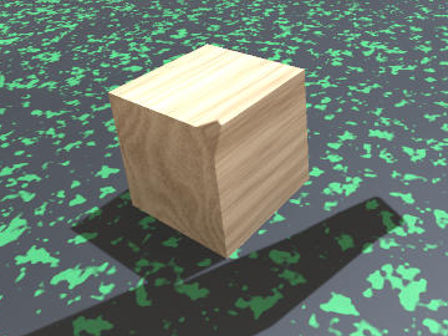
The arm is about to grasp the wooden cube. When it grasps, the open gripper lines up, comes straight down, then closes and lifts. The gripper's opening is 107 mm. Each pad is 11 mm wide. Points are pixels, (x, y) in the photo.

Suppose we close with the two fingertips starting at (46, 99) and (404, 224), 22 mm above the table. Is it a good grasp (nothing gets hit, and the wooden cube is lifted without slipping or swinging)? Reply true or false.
true
